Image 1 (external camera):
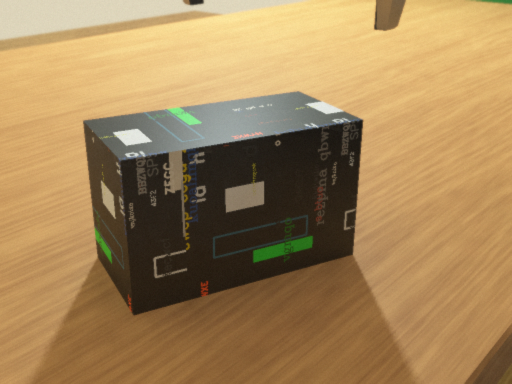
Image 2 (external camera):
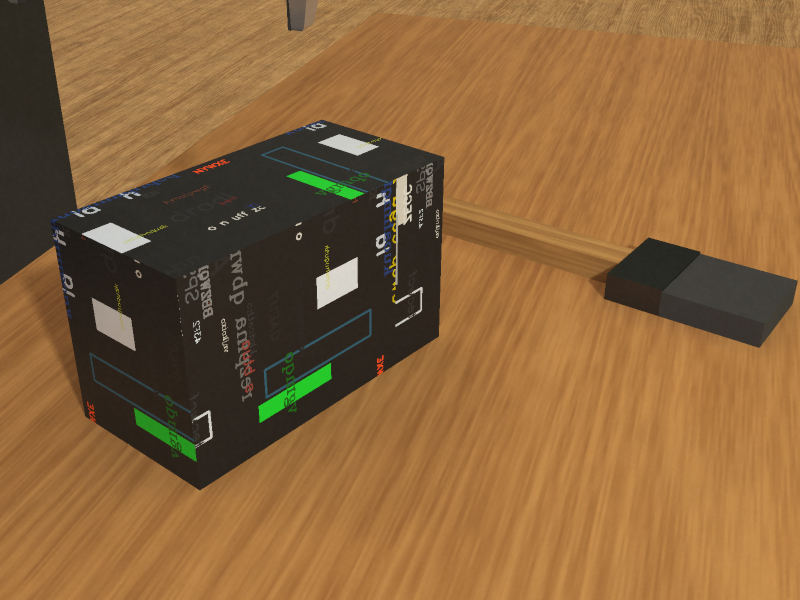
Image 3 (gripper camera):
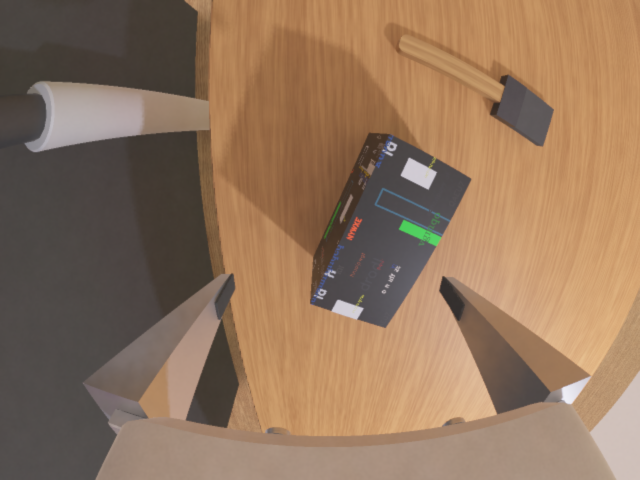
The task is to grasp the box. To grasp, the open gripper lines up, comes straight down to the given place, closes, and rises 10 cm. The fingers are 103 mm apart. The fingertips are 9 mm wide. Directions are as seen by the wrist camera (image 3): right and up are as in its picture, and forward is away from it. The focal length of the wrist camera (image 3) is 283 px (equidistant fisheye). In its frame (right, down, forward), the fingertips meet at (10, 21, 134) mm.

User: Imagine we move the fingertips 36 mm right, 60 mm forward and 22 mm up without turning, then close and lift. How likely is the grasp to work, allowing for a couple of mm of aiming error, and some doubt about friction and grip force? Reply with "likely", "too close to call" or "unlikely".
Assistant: likely
